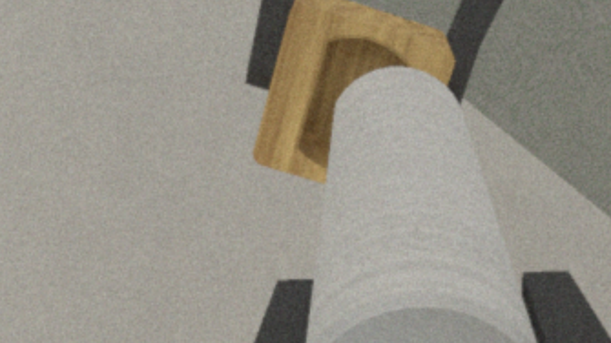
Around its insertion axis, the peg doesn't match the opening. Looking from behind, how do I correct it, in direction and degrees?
Clockwise by 45°

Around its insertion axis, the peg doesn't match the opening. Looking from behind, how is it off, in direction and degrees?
Counter-clockwise by 45°

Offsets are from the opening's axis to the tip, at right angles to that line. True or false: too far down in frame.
True

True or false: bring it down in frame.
False

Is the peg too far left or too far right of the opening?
right
